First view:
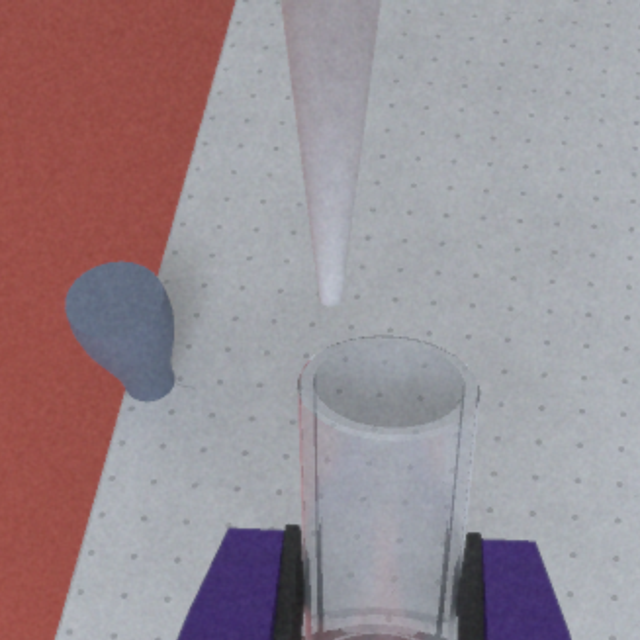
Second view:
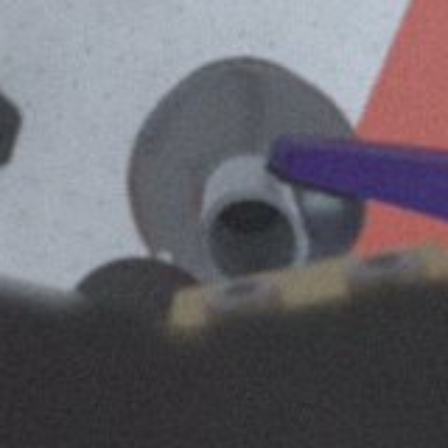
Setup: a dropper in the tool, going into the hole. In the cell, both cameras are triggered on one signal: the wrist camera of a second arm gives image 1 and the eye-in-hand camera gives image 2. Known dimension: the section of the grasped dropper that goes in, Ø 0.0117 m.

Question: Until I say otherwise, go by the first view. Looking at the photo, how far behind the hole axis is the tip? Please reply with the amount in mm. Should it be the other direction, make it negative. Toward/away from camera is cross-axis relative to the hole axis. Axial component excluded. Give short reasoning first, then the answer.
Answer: The first view: tip at (330, 300), hole at (389, 382)
The second view: tip at (163, 258), hole at (251, 243)
Let g be the gap along the axis, d the offset away from the first view's camera, and s the offset to the right in the first view
s ≈ -6.2 mm
In the first view it looks 8.3 mm out along the axis: 0.83 g + 0.56 d + 0.02 s = 8.3
In the second view it looks -15.0 mm across the axis (right is positive): -0.95 d + 0.32 s = -15.0
Solving: g = 0.9 mm, d = 13.7 mm
Final answer: 13.7
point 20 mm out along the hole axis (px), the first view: (397, 187)
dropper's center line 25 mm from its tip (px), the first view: (330, 55)
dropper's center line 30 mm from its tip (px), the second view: (149, 308)
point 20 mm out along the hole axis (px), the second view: (254, 272)
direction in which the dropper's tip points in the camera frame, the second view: [0.12, 0.04, 0.99]
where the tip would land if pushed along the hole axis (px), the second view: (164, 257)
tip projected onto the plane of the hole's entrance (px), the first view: (330, 307)
